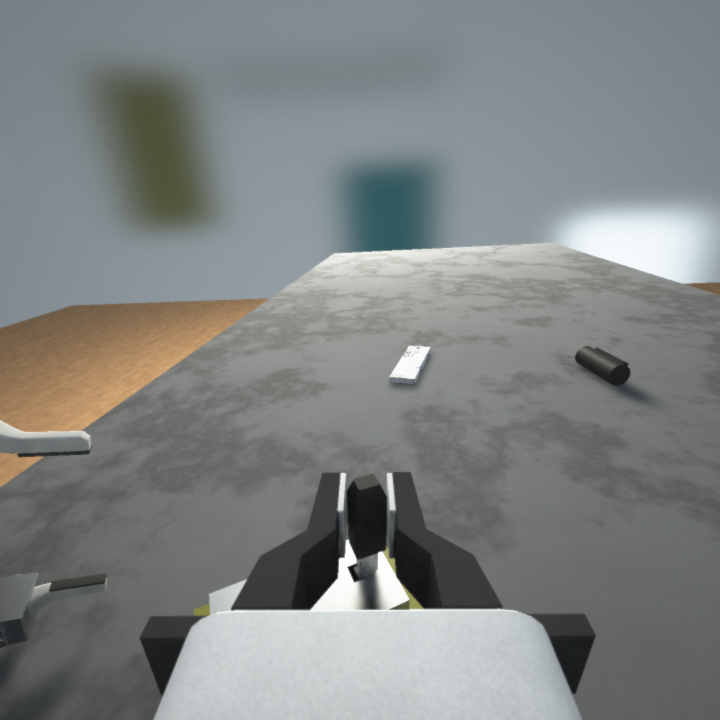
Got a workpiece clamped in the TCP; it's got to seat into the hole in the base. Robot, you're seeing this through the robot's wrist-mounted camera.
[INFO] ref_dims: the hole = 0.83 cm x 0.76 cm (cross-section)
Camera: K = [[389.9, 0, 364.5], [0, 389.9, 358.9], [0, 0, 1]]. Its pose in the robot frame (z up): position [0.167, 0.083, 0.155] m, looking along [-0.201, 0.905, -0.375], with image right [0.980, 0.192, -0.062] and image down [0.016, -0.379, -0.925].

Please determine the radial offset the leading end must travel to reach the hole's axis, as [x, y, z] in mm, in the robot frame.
[-3.3, -2.1, 0.0]
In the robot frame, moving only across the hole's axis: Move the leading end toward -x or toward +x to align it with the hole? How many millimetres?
-x, 3.3 mm
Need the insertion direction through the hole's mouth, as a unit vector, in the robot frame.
[0.00, 0.00, -1.00]
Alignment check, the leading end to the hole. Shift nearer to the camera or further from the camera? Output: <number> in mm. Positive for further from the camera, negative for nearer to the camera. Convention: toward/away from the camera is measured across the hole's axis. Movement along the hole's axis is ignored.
-1.2
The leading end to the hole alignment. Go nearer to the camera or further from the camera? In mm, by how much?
Nearer, 1.2 mm
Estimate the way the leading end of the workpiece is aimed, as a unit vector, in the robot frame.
[-0.05, 0.01, -1.00]
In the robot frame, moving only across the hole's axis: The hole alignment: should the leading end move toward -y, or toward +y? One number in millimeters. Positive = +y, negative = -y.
-2.1
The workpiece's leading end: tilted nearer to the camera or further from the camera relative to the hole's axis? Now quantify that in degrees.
Further, 1°
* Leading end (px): (367, 567)
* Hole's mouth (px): (358, 571)
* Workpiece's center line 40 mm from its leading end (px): (366, 491)
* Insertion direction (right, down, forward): [0.06, 0.93, 0.37]
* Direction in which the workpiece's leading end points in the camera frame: [0.01, 0.92, 0.39]
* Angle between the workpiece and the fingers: 90°
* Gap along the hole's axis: 0.4 mm
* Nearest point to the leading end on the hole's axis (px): (358, 570)
